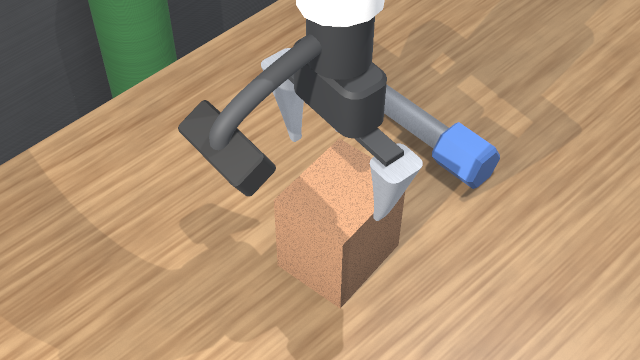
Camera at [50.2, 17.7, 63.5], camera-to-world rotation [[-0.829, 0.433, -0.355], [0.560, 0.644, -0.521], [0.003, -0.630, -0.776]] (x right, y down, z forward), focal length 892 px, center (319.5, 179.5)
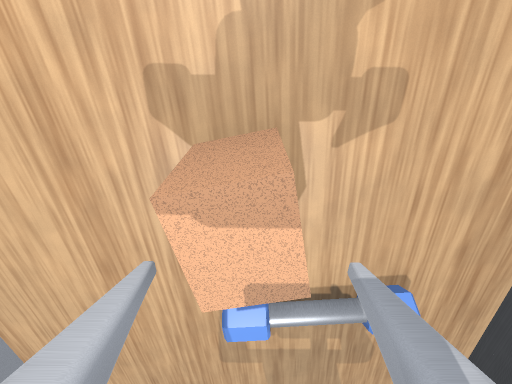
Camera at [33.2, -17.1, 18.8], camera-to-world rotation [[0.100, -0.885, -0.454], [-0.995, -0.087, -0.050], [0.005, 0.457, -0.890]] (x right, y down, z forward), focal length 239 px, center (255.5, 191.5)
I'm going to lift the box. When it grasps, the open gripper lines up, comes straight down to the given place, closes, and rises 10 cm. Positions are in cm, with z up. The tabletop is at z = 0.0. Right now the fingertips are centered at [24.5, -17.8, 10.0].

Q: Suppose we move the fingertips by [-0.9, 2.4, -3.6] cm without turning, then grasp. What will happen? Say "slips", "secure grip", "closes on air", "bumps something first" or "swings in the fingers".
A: bumps something first
